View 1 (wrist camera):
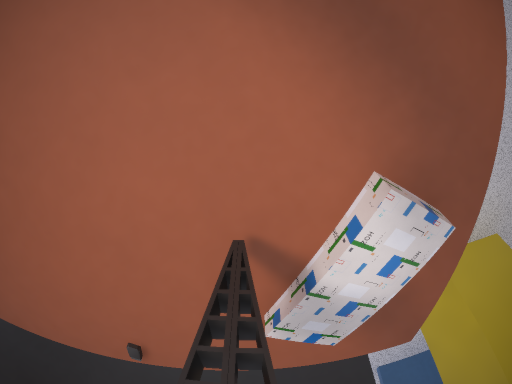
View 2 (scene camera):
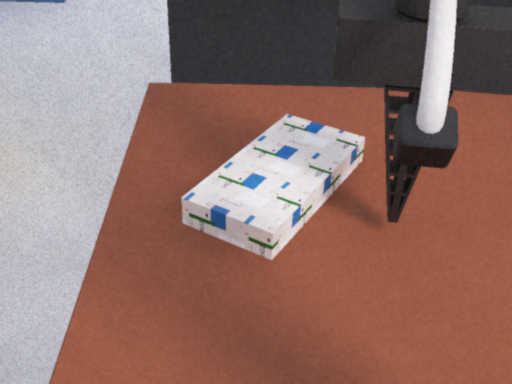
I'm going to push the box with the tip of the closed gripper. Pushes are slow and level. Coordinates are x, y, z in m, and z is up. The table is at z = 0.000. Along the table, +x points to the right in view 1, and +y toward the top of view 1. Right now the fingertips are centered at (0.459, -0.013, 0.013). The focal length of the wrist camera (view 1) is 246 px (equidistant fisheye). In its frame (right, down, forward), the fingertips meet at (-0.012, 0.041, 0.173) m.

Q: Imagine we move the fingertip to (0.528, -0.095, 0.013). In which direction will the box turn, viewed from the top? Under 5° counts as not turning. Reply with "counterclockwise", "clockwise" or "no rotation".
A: counterclockwise
